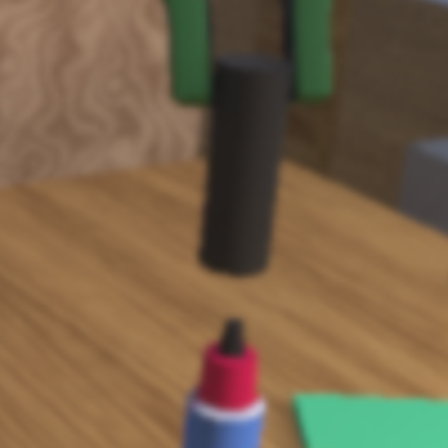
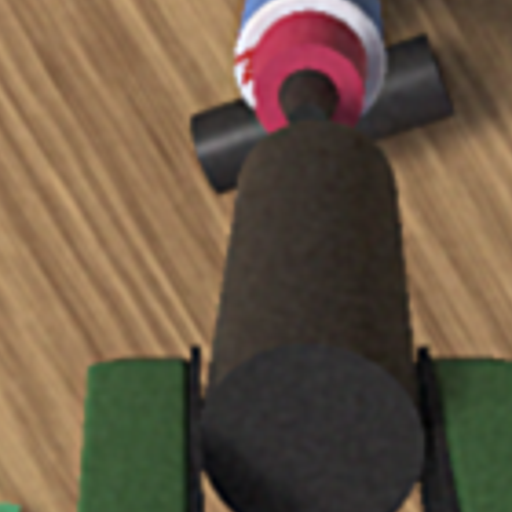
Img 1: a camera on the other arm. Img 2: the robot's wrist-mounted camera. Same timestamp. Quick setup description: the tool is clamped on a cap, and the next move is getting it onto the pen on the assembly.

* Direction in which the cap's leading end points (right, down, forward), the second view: [0.10, -0.26, 0.96]
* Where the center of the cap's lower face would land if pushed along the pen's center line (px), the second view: (318,149)
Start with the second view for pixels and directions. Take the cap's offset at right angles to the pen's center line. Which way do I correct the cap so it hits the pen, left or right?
left
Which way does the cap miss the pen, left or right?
right
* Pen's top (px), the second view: (307,121)
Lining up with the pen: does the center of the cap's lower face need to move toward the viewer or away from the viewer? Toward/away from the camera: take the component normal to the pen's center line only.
Toward
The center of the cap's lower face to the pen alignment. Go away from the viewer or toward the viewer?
Toward
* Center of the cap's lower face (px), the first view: (233,263)
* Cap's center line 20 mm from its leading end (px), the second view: (314,280)
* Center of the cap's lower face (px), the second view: (316,194)
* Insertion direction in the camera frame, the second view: [0.10, -0.26, 0.96]
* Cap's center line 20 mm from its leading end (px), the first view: (241,181)
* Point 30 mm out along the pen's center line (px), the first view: (248,198)
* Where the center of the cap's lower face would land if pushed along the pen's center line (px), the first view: (227,315)
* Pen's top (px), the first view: (234,321)
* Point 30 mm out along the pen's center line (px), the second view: (302,233)
